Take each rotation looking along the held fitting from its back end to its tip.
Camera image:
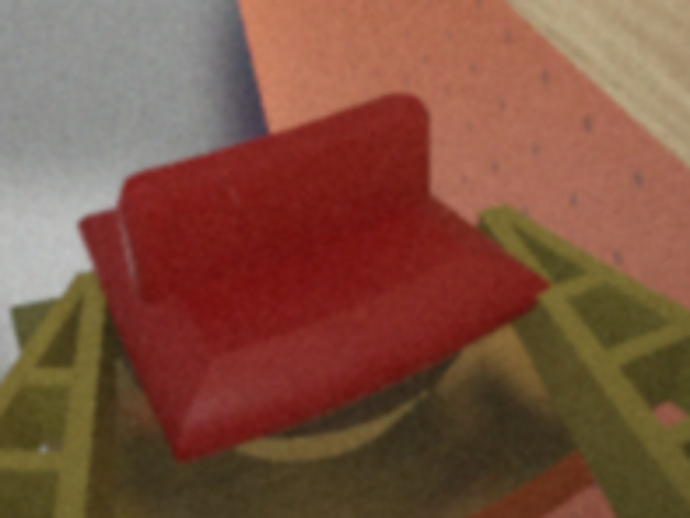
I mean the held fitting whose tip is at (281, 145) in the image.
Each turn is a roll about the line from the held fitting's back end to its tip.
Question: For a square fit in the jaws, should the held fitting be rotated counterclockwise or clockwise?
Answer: counterclockwise
